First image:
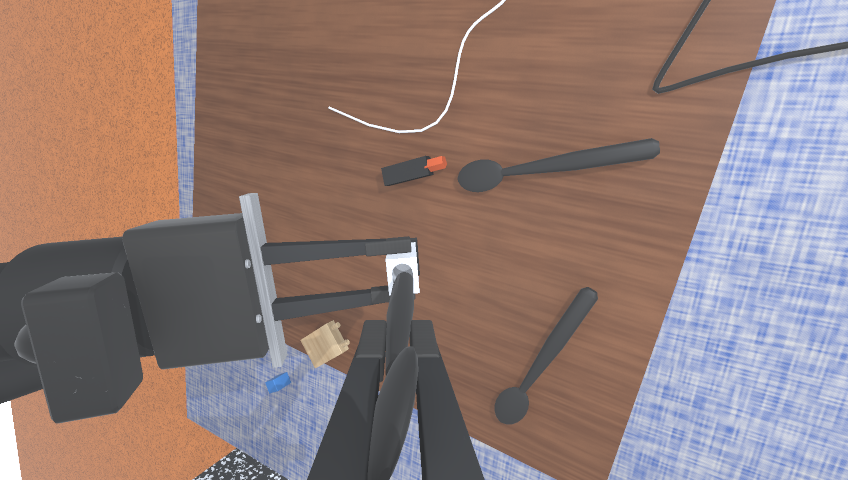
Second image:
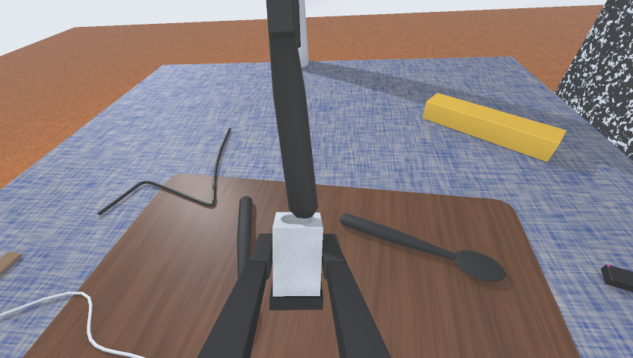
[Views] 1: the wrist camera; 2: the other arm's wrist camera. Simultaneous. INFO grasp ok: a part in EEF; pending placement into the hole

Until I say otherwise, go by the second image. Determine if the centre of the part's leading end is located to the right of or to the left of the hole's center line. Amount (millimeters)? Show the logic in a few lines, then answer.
Leading end at [304, 215], hole at [298, 219]
Gap along the axis ≈ 1.8 mm
Pushed straight in, it lands at [304, 219]
Its miss has a component of 6.1 px to the right
Scale that way ≈ 2.08 px/mm
Offset = 6.1 / 2.08 = 2.9 mm
So: Right, 2.9 mm

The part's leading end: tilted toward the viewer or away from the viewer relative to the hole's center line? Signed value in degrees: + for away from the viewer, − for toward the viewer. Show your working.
If it were straight, the part would be seen about 68° from end-on
It's seen about 68° from end-on
Its rear end leans 68 - 68 = 0°
So: 0

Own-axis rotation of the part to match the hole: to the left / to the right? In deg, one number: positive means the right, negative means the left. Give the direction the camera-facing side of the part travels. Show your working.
Across its leading end, its midline runs from [296, 214] to [312, 216]
Matched to the hole, that would run from [295, 216] to [313, 214]
So it's rolled about 29° to the left
So: 29

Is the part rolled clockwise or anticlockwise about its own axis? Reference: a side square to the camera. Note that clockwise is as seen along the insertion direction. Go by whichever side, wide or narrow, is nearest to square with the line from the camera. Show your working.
Across its leading end, its midline runs from [296, 214] to [312, 216]
Square to the camera, that would run from [295, 216] to [313, 214]
So it's rolled about 31° clockwise
So: Clockwise

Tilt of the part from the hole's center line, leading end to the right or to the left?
Right

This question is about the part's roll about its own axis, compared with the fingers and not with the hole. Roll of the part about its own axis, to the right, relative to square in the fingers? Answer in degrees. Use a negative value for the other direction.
-23
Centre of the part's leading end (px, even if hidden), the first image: [403, 282]
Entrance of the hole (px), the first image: [402, 276]
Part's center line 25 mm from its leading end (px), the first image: [402, 293]
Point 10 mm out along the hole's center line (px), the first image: [402, 282]
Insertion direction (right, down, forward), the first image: [-0.05, -0.24, 0.97]
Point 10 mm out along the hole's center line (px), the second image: [298, 199]
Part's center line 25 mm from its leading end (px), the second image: [298, 164]
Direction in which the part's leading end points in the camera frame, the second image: [0.10, 0.96, 0.26]
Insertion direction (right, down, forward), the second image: [-0.04, 0.97, 0.25]
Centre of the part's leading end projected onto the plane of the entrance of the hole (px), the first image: [403, 281]

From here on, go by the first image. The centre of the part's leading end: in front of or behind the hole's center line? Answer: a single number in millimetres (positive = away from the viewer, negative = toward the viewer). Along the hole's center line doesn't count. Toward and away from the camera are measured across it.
2.9
